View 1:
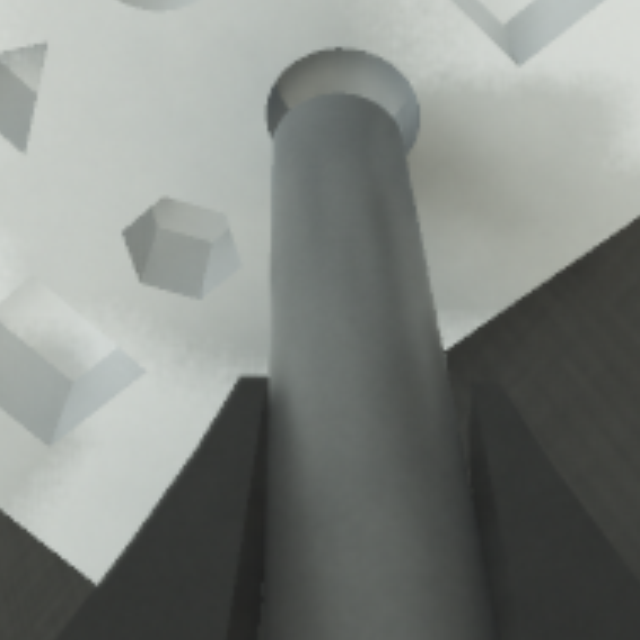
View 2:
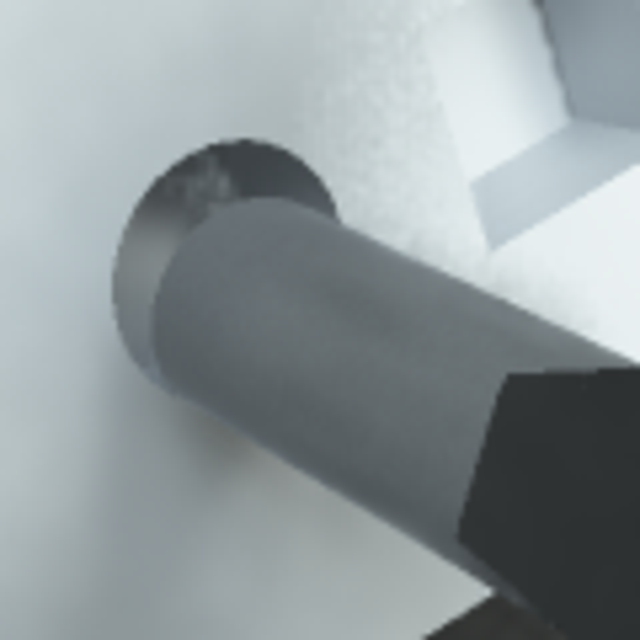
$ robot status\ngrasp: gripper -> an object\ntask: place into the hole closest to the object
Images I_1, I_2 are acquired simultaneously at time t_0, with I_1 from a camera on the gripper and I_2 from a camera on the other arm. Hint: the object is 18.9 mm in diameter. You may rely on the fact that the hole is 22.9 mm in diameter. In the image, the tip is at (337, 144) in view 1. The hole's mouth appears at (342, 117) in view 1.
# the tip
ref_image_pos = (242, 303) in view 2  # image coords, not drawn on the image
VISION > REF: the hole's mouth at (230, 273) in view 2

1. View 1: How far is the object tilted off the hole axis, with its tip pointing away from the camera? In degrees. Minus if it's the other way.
-5.1
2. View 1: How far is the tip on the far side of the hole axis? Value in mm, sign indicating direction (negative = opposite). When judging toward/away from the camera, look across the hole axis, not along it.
2.0
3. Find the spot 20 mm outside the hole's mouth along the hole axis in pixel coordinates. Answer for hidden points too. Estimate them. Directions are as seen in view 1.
(340, 197)
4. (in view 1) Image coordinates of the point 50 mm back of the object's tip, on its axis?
(365, 470)
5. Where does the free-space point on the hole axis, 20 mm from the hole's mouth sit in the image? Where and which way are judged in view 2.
(364, 320)
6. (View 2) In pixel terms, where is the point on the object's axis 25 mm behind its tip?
(424, 400)
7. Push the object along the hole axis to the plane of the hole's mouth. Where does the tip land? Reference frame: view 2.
(216, 293)
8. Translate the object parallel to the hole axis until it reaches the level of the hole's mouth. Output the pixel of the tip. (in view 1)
(337, 129)
